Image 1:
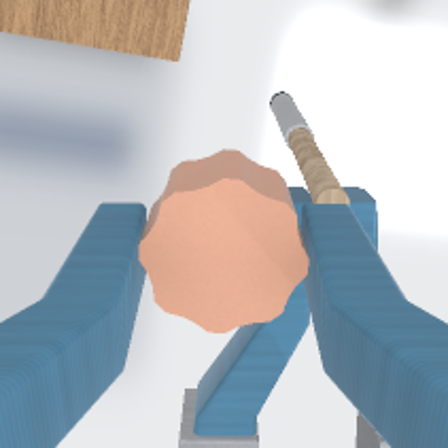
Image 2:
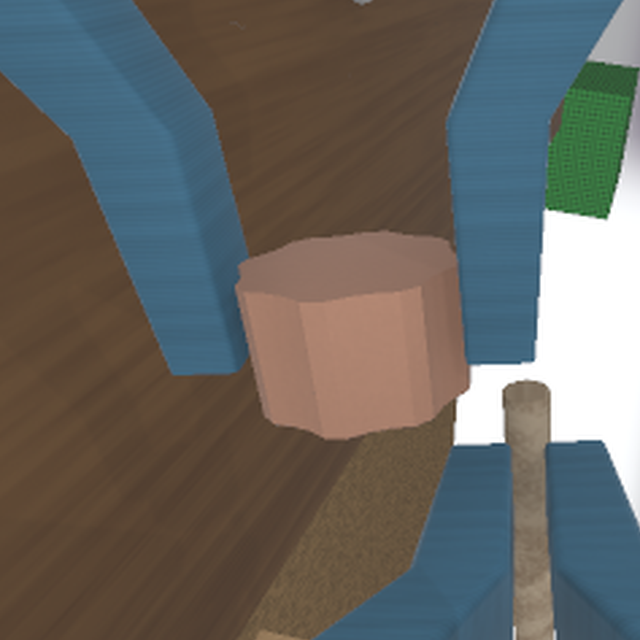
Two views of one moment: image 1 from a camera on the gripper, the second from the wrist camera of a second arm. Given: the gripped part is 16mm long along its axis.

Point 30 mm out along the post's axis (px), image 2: [518, 153]
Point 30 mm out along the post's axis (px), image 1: [372, 285]
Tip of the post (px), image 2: [526, 390]
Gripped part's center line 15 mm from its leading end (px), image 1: [223, 255]
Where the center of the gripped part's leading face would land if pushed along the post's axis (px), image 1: [223, 213]
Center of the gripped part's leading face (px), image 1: [223, 218]
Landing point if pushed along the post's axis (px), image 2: [370, 402]
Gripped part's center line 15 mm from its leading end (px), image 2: [351, 273]
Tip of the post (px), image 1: [332, 204]
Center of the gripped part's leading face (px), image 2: [368, 386]
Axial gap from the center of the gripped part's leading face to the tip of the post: 2.3 mm
